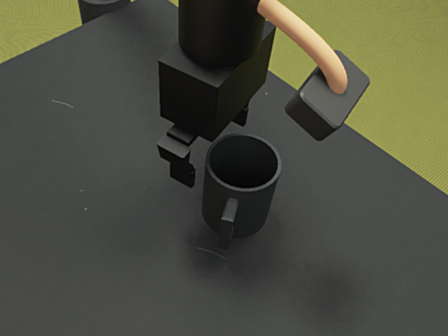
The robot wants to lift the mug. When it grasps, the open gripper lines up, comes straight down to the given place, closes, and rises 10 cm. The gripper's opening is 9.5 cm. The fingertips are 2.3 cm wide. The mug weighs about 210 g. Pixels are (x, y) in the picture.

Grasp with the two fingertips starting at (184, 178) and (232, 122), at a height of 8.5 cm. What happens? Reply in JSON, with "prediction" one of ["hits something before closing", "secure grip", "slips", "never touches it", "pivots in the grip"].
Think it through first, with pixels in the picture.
Way in: clear.
The fingers overlap it by 0.6 cm from their tips.
They meet a corner or a slope.
That's too steep for friction to hold.
Answer: {"prediction": "slips"}
